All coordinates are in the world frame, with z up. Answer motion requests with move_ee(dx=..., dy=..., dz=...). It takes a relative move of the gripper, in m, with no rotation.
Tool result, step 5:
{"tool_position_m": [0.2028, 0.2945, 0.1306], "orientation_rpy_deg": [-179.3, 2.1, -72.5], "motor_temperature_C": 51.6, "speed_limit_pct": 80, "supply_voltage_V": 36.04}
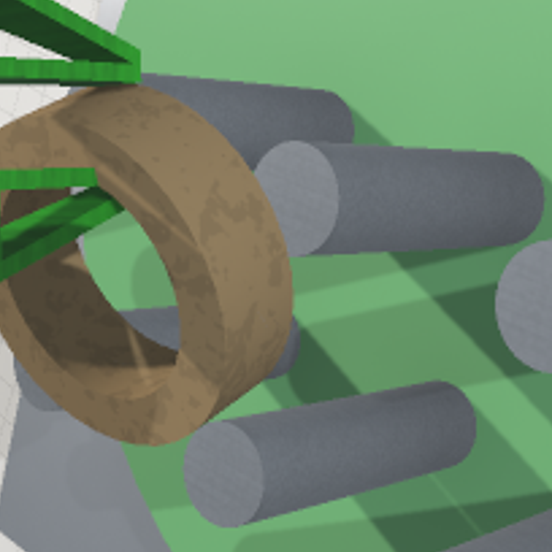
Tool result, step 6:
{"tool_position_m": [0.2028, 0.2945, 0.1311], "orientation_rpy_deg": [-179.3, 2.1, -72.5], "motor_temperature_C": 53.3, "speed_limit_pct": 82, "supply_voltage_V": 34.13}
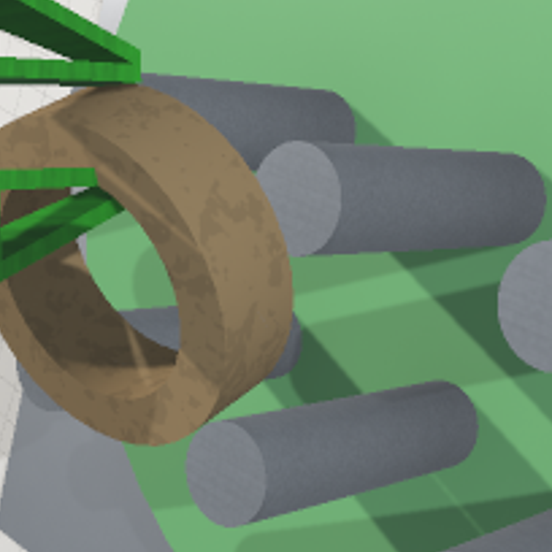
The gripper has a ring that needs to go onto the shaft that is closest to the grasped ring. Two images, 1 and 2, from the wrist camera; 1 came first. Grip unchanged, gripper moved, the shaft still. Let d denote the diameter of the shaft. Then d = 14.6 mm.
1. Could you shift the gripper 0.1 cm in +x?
move_ee(dx=0.0010, dy=0.0000, dz=0.0000)
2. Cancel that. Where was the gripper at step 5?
[0.2028, 0.2945, 0.1306]
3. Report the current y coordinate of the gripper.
0.2945
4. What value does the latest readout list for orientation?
[-179.3, 2.1, -72.5]
